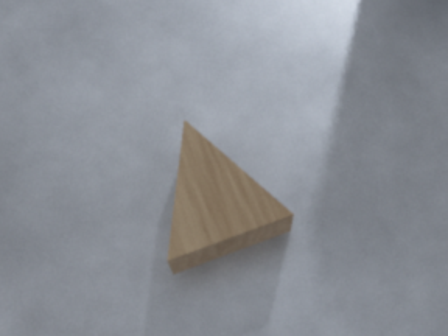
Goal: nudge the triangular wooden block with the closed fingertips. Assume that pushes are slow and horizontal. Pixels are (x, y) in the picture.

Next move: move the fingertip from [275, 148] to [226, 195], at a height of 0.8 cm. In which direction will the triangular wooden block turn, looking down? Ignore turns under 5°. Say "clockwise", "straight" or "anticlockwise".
straight
